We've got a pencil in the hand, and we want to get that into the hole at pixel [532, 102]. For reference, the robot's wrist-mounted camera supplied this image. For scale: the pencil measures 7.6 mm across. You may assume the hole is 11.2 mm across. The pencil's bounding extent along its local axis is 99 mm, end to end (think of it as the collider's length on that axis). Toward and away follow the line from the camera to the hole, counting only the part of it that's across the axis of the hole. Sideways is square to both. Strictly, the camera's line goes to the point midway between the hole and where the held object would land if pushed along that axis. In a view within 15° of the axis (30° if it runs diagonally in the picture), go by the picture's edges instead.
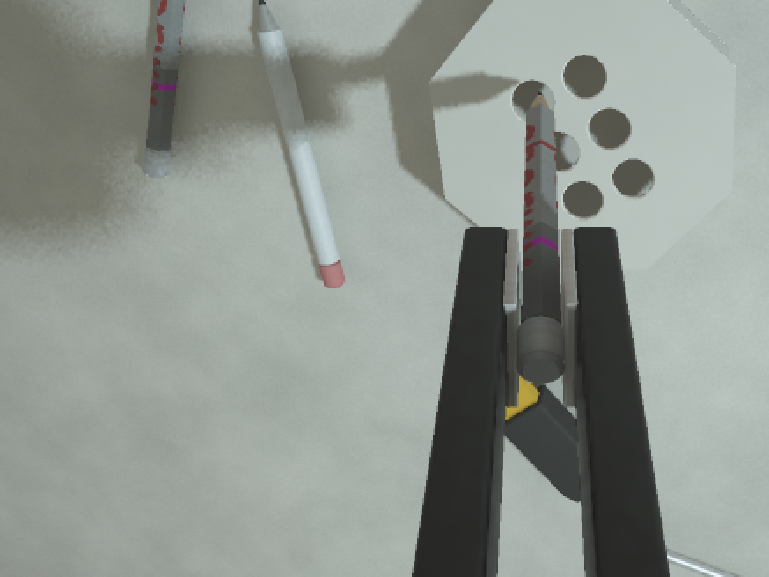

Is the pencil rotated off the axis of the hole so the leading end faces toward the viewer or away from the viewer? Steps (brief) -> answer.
Leading end at (540, 92)
50 mm back along its center line: (540, 201)
If it were straight, that would be at (508, 156)
The difference has a component of 27.6 px away from the viewer
At about 4.68 px/mm, that's 27.6 / 4.68 = 5.9 mm
Its tail end leans asin(5.9 / 50) = 7° that way, so its leading end points toward the viewer
Answer: Toward

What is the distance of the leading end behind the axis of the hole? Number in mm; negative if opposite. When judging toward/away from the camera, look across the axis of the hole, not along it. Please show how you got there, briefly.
Leading end at (540, 92), hole at (532, 102)
Gap along the axis ≈ 8.7 mm
Pushed straight in, it lands at (544, 84)
Its miss has a component of 21.1 px toward the viewer
Scale that way ≈ 3.76 px/mm
Offset = 21.1 / 3.76 = 5.6 mm
Answer: -5.6

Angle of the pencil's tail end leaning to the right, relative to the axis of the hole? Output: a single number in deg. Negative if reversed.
+11
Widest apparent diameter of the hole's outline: 43 px
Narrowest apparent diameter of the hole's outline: 41 px
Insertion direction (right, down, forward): [0.11, -0.46, 0.88]
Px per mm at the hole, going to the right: 3.8
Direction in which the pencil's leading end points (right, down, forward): [-0.01, -0.63, 0.78]
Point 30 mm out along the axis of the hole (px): (515, 135)
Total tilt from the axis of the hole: 13°
